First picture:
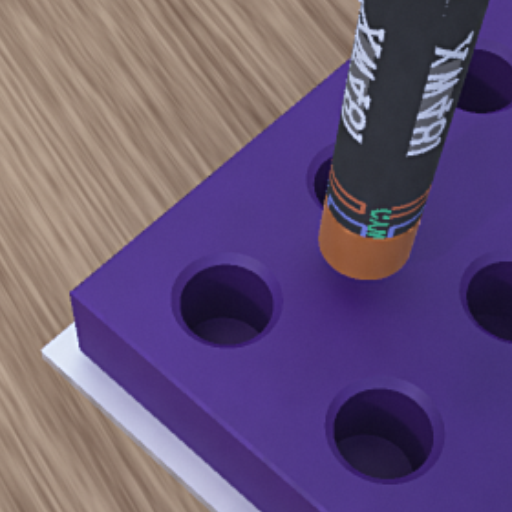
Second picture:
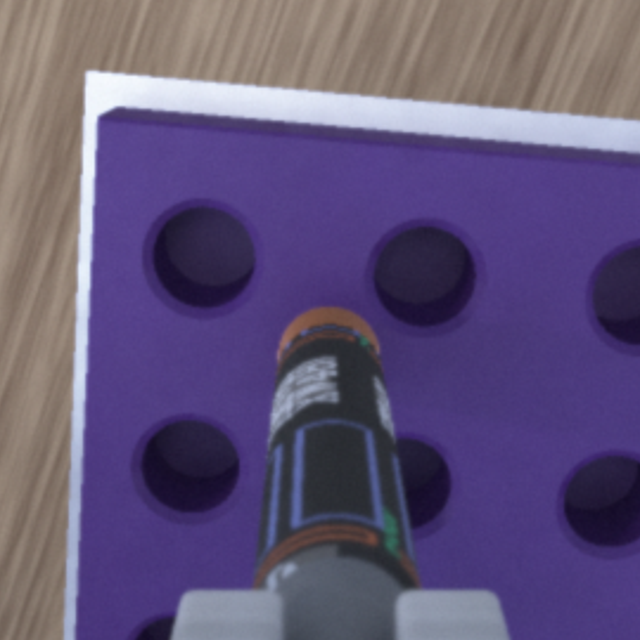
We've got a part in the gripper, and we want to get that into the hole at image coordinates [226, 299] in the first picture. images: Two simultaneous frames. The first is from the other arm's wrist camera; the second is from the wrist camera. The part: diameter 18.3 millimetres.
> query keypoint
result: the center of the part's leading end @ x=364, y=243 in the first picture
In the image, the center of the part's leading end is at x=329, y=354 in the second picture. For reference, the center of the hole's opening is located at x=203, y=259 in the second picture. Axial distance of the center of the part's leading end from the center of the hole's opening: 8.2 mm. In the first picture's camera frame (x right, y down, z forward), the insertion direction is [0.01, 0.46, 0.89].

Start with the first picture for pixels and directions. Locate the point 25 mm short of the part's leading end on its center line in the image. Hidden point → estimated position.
x=383, y=163
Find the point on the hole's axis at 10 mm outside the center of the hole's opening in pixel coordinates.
x=228, y=272
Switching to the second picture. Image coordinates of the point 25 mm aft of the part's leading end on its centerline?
x=330, y=391
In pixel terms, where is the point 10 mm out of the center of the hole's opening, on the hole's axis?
x=198, y=269
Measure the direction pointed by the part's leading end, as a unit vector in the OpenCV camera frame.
[-0.01, -0.27, 0.96]
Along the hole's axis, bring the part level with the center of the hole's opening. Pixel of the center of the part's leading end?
x=329, y=344
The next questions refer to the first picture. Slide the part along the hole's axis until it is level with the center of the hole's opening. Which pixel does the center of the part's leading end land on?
x=358, y=266
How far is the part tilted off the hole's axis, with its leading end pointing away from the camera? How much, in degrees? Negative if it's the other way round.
-0.4
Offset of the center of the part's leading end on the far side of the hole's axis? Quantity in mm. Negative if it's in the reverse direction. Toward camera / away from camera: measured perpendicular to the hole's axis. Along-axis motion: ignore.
12.2
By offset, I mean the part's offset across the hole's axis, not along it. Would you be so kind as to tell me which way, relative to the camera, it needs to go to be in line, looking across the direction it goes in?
Toward the camera
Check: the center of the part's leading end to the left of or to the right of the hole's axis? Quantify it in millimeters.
right, 25.3 mm
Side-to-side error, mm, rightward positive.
25.3 mm
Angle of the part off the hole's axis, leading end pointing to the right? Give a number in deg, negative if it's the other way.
-0.2
